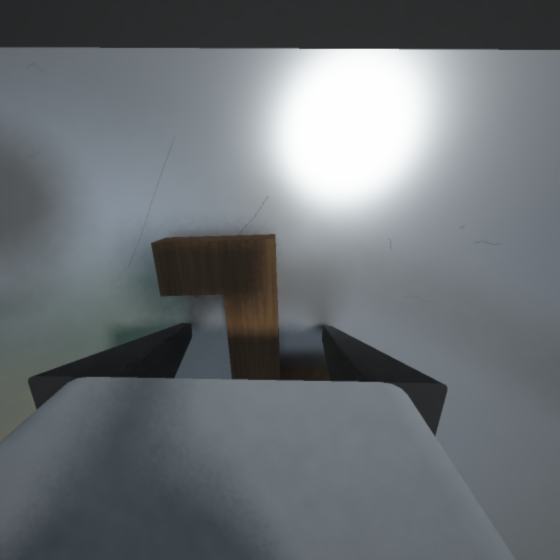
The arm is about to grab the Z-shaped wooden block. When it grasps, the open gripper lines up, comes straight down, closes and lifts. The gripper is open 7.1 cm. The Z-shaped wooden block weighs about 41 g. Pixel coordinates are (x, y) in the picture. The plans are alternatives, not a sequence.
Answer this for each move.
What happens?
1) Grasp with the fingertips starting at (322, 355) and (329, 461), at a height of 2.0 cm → The fingers miss it, and close on air.
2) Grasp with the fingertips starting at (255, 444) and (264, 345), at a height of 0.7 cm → A finger hits the Z-shaped wooden block on the way in.
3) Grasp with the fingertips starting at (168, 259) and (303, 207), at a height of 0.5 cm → A finger hits the Z-shaped wooden block on the way in.
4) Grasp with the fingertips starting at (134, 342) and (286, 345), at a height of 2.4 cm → The fingers miss it, and close on air.
